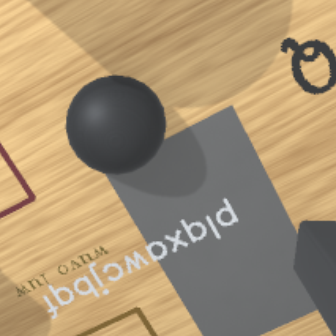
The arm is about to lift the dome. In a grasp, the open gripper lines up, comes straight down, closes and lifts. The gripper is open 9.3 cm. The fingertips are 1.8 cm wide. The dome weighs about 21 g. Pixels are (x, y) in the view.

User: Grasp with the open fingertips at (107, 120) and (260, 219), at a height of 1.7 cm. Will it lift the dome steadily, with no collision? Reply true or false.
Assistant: false
